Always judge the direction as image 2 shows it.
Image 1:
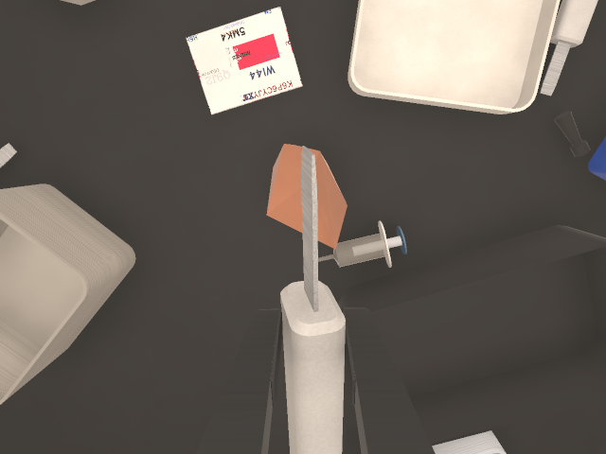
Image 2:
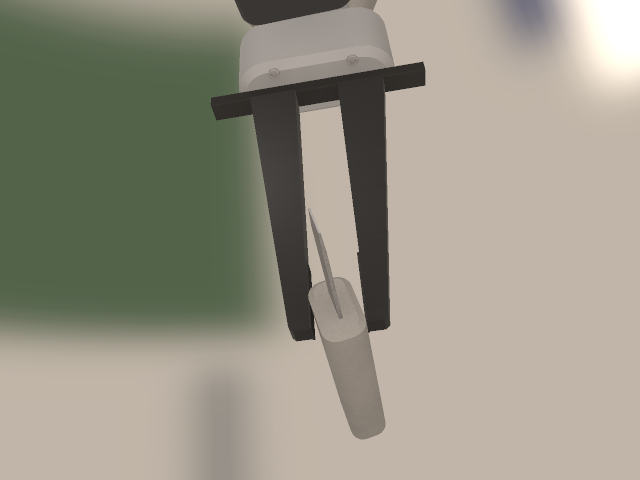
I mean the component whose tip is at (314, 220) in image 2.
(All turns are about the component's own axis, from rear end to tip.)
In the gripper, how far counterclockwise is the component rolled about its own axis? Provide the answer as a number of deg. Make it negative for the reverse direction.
13.8
